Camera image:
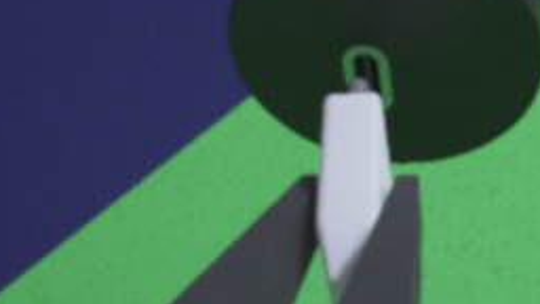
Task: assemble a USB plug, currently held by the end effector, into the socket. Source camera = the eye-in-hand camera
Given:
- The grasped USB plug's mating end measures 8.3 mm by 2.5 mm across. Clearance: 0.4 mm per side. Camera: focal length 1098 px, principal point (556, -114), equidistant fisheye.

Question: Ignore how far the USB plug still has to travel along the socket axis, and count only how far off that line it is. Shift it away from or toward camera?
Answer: Away

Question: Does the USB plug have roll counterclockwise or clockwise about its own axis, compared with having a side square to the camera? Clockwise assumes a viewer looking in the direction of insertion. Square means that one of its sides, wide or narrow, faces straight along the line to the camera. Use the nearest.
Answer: counterclockwise

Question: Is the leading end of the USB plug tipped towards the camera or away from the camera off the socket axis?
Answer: away

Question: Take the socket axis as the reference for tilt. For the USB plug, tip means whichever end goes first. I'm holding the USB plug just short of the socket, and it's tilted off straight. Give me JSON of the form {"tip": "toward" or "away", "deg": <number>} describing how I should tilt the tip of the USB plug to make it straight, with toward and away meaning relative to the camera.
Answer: {"tip": "toward", "deg": 7}

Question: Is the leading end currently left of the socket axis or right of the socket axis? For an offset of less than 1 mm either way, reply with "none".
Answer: none

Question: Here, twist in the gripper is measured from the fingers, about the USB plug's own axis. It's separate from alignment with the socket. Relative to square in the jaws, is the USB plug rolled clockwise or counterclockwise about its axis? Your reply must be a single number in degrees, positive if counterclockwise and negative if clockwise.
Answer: -2

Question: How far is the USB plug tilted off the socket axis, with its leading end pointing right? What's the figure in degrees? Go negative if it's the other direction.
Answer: -5

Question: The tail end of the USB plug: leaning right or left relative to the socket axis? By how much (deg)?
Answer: right, 5°

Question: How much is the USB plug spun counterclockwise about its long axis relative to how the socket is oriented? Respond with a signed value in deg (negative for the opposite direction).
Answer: 0

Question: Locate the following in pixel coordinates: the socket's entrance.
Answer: (367, 80)

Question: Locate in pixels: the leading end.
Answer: (360, 104)

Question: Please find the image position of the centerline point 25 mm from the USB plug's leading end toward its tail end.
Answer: (356, 255)

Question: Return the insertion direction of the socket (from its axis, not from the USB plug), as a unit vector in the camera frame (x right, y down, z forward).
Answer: [0.00, -0.55, 0.83]

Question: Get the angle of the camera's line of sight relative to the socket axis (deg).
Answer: 45°

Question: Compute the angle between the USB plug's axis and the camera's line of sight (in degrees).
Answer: 39°

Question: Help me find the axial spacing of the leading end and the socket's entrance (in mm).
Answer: 6.1 mm

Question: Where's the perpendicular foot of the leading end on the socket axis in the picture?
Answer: (361, 114)

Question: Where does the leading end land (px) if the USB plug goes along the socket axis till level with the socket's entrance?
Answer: (366, 70)
